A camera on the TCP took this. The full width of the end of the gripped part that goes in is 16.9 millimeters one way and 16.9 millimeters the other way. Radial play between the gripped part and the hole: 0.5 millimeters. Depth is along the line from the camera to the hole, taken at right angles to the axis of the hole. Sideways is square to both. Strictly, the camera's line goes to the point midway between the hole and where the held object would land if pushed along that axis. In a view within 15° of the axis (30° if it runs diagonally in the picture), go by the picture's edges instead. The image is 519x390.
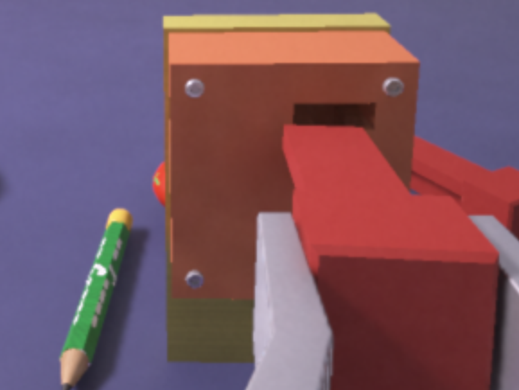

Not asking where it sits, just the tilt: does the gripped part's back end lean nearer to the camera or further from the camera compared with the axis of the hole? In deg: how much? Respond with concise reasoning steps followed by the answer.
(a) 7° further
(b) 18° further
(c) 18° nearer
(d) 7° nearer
If it were straight, the gripped part would be seen about 28° from end-on
It's seen about 21° from end-on
Its back end leans 28 - 21 = 7° nearer to the camera, so its tip points further from the camera
So: d
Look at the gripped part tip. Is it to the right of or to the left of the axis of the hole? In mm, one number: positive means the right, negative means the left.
-4.5
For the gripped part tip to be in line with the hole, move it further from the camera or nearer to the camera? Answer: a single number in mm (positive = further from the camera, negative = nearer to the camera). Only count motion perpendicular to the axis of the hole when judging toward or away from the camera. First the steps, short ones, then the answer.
Tip at (321, 163), hole at (332, 141)
Gap along the axis ≈ 2.6 mm
Pushed straight in, it lands at (318, 158)
Its miss has a component of 9.5 px further from the camera
Scale that way ≈ 4.14 px/mm
Offset = 9.5 / 4.14 = 2.3 mm
So: -2.3
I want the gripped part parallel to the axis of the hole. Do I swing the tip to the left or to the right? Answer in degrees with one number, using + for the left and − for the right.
0
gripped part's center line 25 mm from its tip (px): (342, 209)
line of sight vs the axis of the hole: 27°
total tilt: 7°
